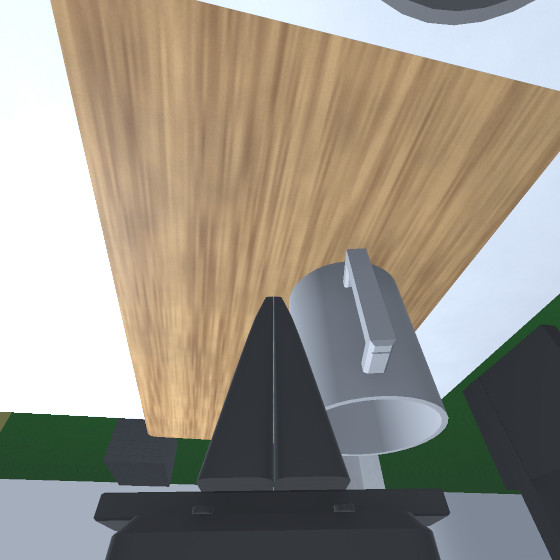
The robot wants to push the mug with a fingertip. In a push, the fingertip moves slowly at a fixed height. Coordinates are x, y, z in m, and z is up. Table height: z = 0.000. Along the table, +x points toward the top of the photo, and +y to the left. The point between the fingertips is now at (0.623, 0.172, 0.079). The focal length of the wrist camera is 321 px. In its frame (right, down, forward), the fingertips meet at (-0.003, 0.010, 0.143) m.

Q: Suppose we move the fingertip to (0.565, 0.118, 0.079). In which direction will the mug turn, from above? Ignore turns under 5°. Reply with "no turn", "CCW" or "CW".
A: CW

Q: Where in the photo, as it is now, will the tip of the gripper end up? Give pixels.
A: (368, 368)

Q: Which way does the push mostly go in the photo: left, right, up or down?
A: right

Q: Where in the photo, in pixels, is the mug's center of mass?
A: (352, 342)

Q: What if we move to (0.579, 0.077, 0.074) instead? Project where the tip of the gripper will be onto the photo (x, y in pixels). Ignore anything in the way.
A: (445, 345)

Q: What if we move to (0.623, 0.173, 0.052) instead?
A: (271, 261)

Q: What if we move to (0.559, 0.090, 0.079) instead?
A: (415, 372)

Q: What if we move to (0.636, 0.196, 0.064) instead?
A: (220, 256)
